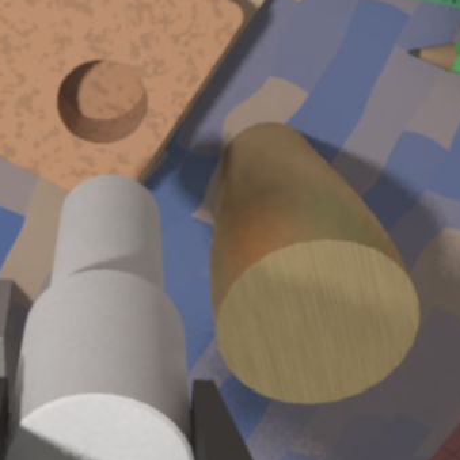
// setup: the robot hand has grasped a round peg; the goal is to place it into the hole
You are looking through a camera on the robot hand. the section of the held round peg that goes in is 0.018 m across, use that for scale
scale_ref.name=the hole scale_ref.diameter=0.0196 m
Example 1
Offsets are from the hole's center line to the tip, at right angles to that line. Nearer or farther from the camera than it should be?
farther
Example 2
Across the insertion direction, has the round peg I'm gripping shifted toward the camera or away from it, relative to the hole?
It has shifted away from the camera.
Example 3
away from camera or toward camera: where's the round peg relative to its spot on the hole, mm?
away from camera, 5.4 mm
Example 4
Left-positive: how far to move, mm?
1.8 mm
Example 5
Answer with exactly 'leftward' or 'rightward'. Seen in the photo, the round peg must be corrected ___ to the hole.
leftward
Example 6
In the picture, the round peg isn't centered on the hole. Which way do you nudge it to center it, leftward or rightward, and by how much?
Leftward, 1.8 mm
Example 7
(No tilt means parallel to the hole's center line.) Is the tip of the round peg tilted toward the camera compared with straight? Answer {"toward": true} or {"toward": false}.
{"toward": false}
